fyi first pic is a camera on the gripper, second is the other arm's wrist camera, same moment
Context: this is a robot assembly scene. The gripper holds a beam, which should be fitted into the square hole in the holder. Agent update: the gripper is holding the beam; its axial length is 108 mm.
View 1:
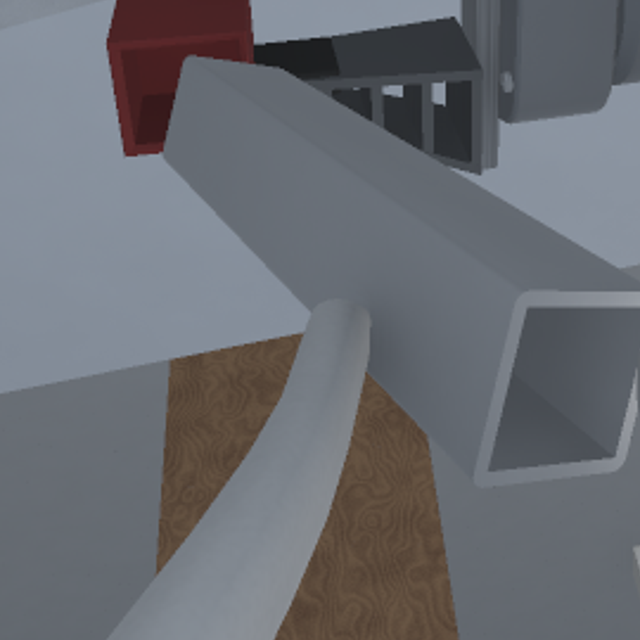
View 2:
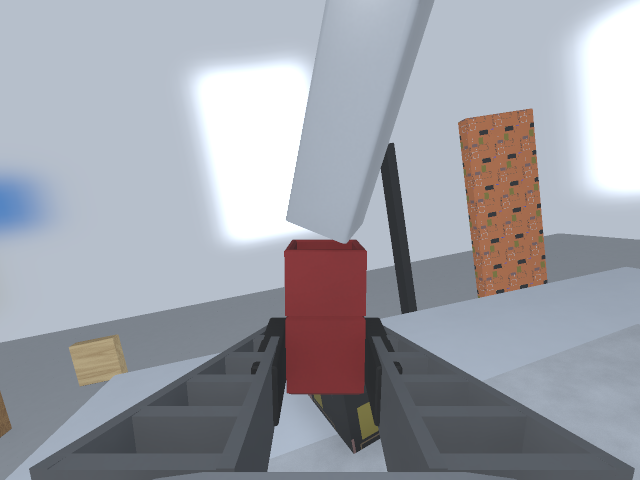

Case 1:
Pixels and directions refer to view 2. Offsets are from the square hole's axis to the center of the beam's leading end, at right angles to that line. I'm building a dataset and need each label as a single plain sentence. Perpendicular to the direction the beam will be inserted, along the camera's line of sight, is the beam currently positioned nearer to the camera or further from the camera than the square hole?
It is positioned nearer to the camera.
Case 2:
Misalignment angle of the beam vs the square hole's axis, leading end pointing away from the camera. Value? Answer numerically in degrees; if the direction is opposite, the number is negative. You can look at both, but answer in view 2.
+21
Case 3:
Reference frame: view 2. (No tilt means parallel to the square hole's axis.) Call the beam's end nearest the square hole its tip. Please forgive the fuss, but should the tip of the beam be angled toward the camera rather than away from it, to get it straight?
Yes
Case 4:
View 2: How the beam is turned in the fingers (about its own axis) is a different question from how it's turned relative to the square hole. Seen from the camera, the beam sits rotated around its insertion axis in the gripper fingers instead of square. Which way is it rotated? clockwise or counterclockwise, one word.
clockwise
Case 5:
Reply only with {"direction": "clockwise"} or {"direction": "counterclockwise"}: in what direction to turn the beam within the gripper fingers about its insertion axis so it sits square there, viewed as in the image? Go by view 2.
{"direction": "counterclockwise"}
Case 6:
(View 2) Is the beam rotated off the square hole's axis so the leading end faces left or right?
Left
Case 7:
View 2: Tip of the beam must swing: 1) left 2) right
2
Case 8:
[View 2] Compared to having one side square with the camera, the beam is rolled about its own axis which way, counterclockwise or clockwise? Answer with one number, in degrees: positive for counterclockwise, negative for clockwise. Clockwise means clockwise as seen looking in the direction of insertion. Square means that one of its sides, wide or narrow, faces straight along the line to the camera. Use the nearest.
-16
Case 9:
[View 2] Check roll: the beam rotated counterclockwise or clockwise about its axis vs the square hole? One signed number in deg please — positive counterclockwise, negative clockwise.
-21
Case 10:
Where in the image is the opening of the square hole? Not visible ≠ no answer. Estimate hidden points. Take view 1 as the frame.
x=184, y=96
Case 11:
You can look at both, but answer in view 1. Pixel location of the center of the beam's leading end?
x=225, y=113
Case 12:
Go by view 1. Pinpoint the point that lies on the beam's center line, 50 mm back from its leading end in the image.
x=336, y=200
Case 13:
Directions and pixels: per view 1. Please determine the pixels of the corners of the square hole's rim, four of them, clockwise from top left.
x=119, y=53, x=235, y=43, x=244, y=136, x=134, y=147
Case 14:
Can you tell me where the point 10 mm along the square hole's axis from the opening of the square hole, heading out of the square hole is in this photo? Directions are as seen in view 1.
x=181, y=123
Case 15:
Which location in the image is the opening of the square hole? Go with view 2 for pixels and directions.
x=324, y=243
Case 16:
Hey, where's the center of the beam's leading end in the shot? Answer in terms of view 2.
x=326, y=221
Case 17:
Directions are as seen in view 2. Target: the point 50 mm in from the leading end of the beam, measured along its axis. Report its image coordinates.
x=373, y=36
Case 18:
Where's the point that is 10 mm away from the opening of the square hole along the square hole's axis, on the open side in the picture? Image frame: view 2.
x=325, y=215
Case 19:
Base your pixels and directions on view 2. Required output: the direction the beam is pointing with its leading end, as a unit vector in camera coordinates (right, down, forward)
[-0.22, 0.86, 0.47]
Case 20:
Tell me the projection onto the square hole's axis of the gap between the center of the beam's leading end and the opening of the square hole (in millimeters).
8.5 mm
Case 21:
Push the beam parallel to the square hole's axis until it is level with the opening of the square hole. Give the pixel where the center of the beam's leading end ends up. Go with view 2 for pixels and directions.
x=326, y=247
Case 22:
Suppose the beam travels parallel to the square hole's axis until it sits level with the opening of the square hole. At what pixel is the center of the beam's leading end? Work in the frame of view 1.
x=225, y=90
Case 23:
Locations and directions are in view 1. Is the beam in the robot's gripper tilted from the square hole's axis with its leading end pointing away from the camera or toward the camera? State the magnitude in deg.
Away, 16°
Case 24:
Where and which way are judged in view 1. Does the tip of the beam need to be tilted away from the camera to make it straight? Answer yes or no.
no
